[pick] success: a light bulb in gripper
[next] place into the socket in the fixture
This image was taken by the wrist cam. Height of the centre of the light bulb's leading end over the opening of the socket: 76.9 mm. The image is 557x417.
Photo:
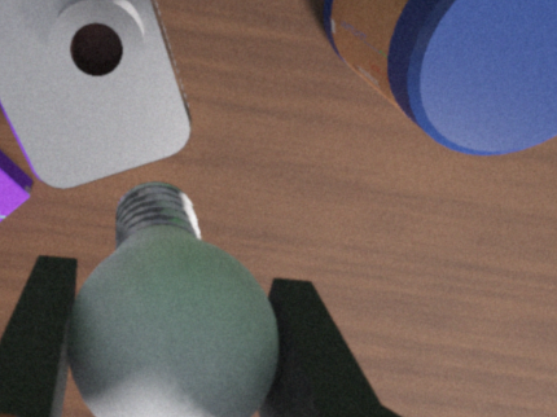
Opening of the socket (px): [96, 50]
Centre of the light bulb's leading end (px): [153, 213]
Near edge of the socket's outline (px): [97, 22]
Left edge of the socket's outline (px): [69, 48]
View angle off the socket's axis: 15 degrees
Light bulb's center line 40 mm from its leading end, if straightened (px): [166, 392]
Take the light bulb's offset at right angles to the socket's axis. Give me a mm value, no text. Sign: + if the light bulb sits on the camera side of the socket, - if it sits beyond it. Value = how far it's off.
-7
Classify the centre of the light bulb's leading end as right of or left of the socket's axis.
Right
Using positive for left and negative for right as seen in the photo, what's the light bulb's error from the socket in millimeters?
-14 mm
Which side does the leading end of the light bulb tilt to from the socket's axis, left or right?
Left
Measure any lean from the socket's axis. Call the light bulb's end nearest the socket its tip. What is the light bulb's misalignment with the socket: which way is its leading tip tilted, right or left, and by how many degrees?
Left, 2 degrees
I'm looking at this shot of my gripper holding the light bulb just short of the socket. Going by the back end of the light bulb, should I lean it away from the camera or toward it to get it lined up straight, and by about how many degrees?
Toward the camera, 2°
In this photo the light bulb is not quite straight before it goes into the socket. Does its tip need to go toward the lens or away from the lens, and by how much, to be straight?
Away from the lens, 2°
